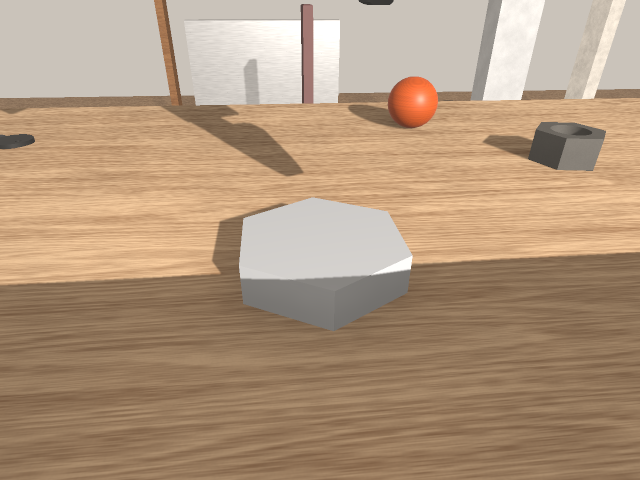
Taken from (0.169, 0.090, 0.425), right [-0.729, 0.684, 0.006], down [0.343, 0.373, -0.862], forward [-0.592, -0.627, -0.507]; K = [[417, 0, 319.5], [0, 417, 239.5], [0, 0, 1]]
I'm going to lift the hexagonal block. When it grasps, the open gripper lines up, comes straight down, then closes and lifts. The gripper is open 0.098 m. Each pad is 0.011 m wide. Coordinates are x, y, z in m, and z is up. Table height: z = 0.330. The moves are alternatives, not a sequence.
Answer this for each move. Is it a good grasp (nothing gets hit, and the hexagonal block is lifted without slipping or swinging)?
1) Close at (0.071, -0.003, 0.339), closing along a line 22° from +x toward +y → Yes
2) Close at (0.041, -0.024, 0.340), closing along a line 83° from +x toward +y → No
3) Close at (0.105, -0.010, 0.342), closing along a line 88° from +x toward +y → No
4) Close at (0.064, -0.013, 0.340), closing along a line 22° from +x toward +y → Yes
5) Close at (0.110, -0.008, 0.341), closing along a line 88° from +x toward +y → No
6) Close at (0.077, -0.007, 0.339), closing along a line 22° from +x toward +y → Yes
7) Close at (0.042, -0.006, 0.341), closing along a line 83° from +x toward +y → No
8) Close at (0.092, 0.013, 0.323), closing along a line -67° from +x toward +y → No
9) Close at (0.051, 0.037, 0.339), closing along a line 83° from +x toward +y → No
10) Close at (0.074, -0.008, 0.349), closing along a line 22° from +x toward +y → No
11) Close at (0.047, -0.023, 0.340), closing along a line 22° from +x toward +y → No
